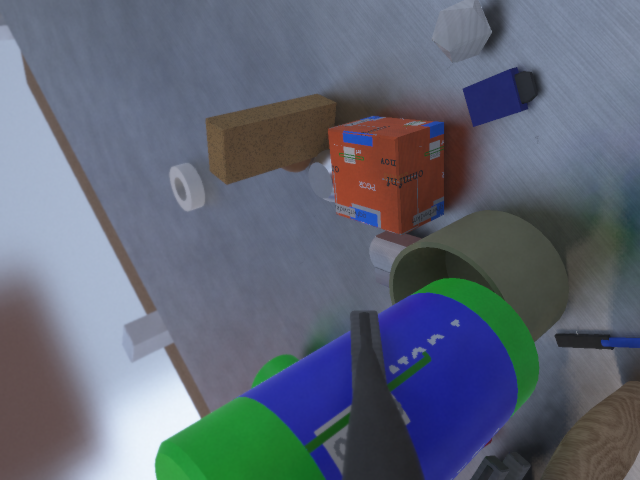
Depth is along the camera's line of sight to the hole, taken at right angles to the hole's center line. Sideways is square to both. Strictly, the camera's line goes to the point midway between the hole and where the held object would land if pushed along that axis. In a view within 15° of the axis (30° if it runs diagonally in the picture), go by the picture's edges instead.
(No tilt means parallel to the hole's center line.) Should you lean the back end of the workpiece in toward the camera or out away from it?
away

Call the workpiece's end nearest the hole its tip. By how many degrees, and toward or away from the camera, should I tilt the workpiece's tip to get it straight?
5 degrees, toward the camera.

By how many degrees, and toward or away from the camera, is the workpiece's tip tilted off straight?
5 degrees, away from the camera.

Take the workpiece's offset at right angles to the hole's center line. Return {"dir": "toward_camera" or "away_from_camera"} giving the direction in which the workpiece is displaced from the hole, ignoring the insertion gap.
{"dir": "toward_camera"}

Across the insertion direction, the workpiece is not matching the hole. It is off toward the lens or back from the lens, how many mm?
Toward the lens, 11.0 mm.

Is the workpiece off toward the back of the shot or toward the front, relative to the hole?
Toward the front

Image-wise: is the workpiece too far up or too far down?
Too far down
